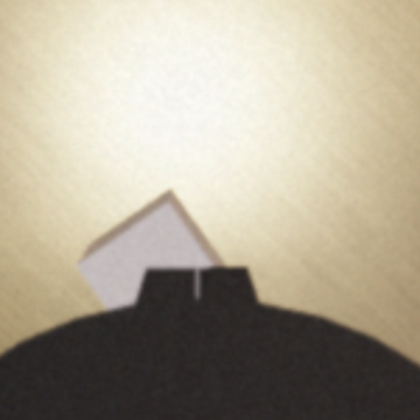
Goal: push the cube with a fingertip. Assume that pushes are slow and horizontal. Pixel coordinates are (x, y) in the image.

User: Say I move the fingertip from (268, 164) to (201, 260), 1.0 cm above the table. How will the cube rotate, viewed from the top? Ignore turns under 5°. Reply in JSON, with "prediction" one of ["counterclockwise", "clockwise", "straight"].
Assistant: {"prediction": "clockwise"}

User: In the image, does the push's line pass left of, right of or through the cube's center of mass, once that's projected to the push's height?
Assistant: Right of it

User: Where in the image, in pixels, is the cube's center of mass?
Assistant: (156, 266)

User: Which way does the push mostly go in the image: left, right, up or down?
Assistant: down
